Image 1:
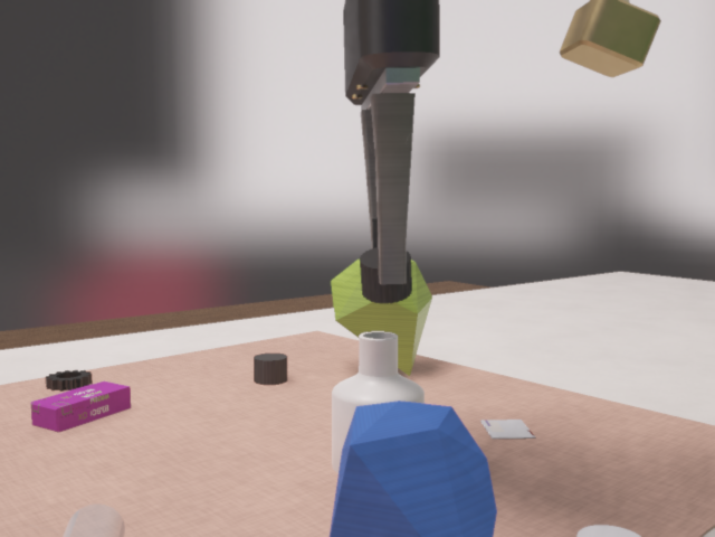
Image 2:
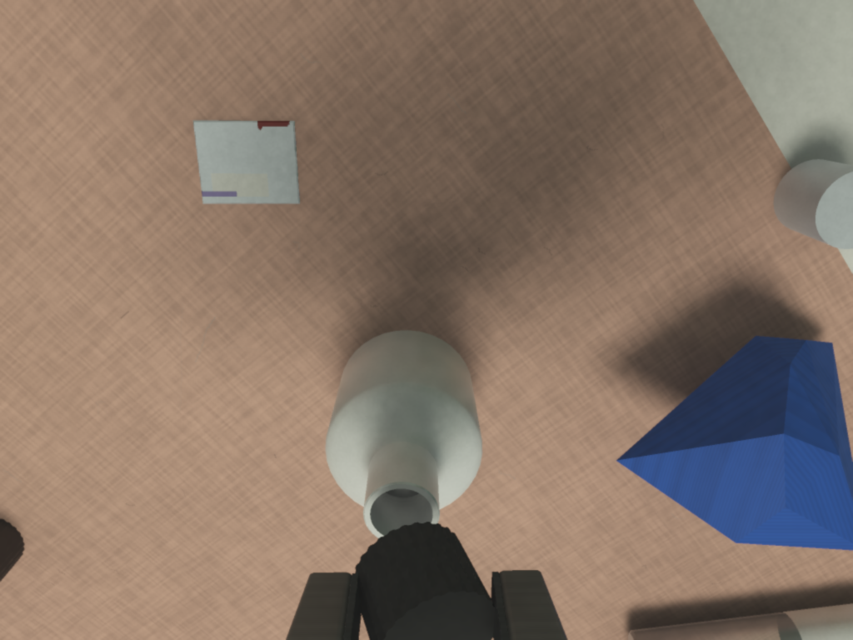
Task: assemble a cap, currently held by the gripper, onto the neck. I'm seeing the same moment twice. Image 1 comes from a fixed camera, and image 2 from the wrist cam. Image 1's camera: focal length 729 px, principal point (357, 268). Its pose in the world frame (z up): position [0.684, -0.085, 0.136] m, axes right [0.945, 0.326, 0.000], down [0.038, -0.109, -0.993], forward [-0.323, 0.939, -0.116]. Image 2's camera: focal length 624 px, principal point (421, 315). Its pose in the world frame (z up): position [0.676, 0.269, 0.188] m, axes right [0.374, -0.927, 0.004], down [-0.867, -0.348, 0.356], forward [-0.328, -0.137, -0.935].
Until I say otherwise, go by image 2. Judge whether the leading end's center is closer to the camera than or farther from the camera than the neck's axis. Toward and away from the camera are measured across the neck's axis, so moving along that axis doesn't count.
closer
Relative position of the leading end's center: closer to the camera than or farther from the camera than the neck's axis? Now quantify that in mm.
closer, 3.8 mm
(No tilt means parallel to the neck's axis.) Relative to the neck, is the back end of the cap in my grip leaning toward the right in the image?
Yes
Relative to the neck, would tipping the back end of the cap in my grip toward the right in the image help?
No
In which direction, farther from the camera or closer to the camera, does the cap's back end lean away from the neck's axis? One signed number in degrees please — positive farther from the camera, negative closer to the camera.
+4
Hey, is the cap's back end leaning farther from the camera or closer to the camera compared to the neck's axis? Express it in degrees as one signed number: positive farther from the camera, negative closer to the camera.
+4
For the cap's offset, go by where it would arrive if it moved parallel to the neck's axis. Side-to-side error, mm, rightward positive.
1.9 mm
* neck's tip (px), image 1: (378, 335)
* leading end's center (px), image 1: (387, 291)
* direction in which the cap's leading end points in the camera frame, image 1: [0.07, 0.89, 0.45]
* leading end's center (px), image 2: (408, 567)
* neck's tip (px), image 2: (401, 514)
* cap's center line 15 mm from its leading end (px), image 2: (434, 628)
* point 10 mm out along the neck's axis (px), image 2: (400, 544)
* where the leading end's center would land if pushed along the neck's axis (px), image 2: (409, 501)
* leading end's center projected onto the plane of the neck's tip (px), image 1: (386, 336)
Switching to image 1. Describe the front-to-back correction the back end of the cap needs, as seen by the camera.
Leaning away from the camera
